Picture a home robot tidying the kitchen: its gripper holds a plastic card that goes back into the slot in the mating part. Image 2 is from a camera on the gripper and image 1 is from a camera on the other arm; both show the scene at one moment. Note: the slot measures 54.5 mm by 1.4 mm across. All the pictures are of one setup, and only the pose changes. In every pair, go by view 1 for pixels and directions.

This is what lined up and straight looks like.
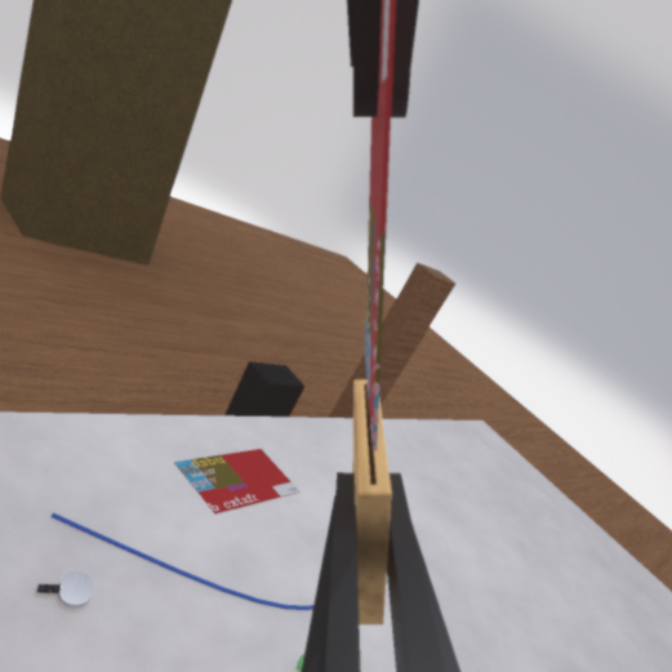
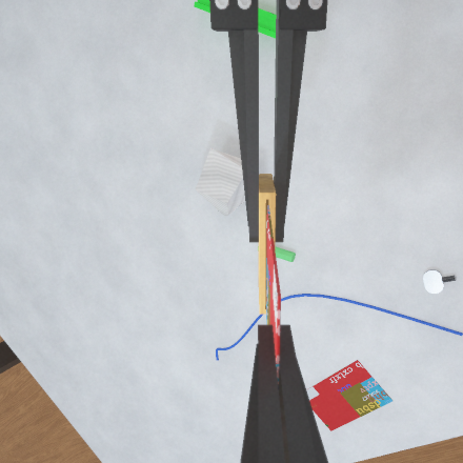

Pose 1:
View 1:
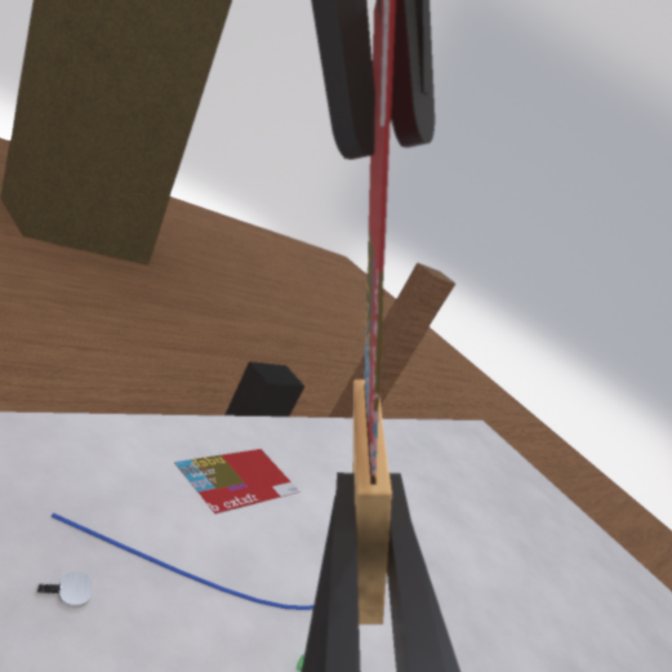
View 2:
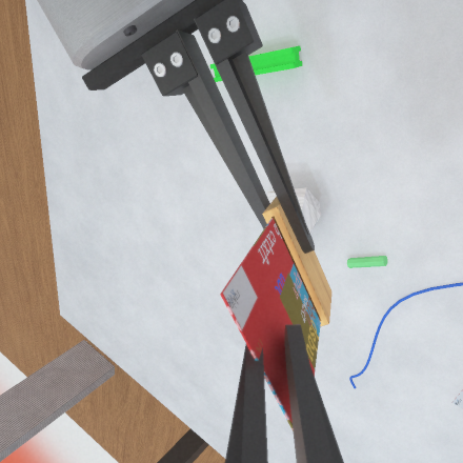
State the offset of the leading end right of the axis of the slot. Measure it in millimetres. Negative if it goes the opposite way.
0.0
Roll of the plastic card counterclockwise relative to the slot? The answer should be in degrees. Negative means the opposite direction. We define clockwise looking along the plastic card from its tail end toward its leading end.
0
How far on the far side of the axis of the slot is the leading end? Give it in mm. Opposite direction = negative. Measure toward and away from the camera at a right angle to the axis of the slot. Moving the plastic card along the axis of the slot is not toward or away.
0.1
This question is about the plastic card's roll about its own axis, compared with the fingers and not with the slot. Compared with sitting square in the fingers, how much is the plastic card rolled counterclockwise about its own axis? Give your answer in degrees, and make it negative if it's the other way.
26
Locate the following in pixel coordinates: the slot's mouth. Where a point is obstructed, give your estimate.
(369, 425)
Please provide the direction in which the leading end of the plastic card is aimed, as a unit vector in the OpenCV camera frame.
[-0.01, 0.86, 0.51]
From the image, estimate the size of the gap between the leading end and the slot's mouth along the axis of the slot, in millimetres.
2.1 mm

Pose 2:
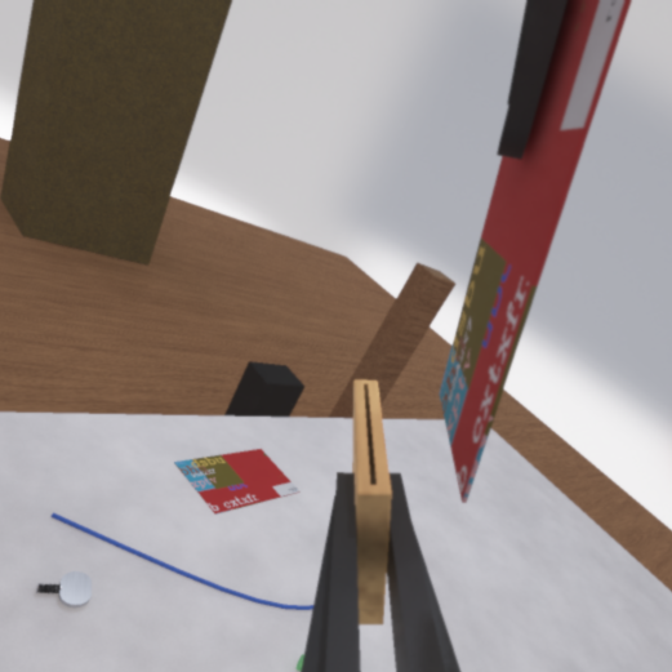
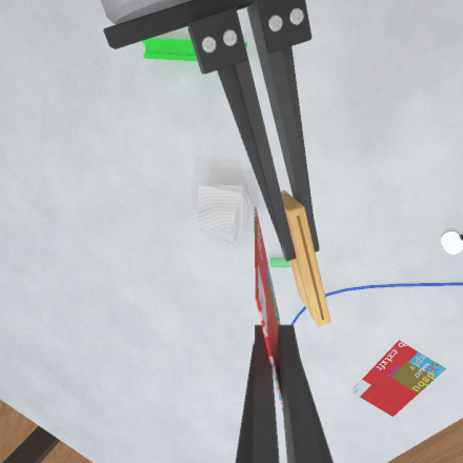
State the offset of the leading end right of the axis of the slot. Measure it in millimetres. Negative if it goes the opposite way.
20.3
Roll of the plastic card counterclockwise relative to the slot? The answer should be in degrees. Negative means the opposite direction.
-4
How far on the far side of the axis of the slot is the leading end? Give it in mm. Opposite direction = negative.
-8.0
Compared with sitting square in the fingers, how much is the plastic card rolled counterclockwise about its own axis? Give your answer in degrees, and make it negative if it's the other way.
12
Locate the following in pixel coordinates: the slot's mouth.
(369, 425)
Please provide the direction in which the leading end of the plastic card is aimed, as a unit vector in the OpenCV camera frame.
[-0.16, 0.85, 0.50]
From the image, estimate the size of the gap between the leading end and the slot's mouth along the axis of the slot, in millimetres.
2.1 mm

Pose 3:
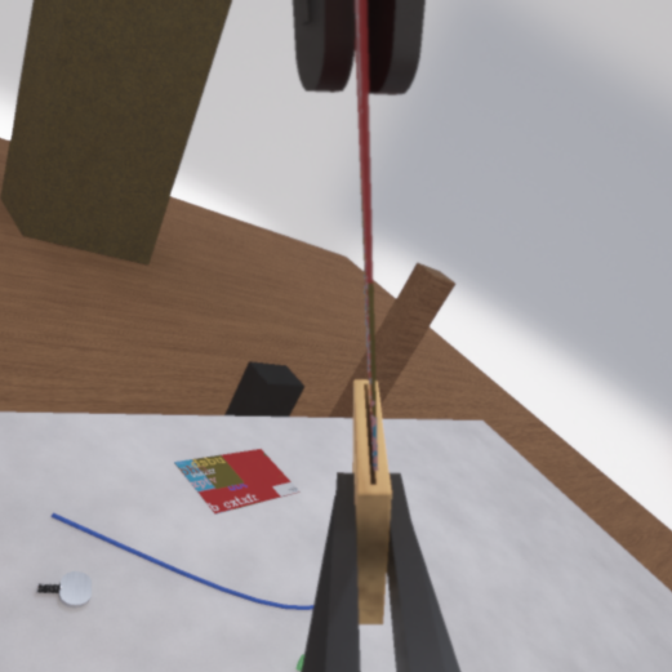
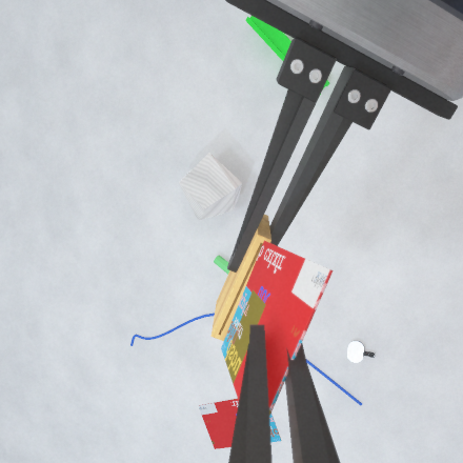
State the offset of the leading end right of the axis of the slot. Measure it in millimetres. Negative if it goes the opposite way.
0.2
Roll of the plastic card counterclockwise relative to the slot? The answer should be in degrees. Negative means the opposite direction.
0
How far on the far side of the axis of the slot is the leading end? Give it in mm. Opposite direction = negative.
-4.7
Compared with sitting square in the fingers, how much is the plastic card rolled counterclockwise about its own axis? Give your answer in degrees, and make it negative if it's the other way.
-23
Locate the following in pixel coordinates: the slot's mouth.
(369, 425)
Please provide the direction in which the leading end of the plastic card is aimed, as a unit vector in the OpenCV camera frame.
[0.05, 0.67, 0.74]
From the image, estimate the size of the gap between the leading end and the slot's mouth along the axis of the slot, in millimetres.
13.5 mm

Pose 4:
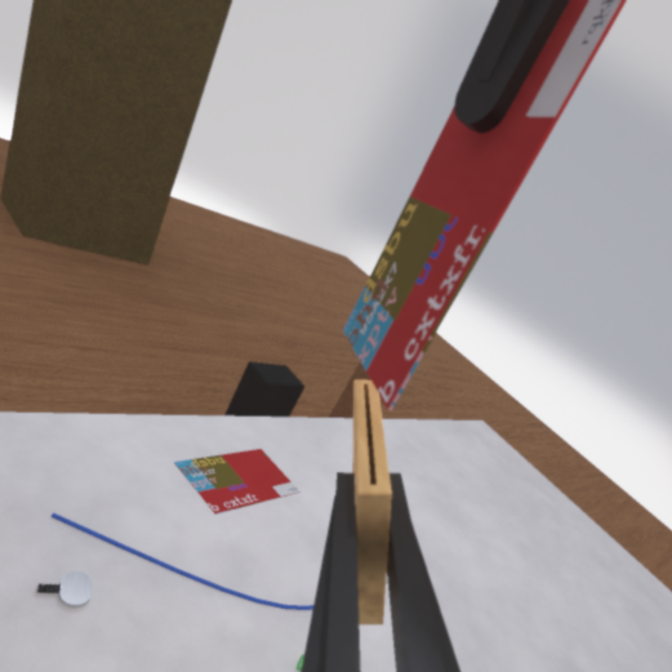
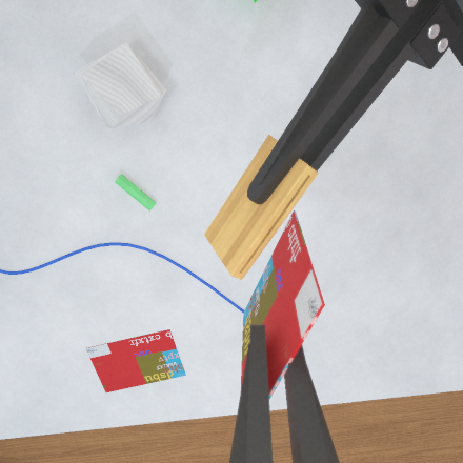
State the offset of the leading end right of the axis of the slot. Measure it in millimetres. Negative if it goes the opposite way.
-2.0
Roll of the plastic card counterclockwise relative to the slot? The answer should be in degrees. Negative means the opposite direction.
12
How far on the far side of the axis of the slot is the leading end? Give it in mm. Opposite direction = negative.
13.9
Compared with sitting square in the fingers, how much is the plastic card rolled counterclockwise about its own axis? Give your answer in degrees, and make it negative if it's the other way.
-24
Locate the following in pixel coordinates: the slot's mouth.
(369, 425)
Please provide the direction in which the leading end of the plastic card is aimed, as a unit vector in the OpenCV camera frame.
[-0.45, 0.80, 0.40]
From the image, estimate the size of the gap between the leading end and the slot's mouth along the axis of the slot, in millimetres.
11.1 mm
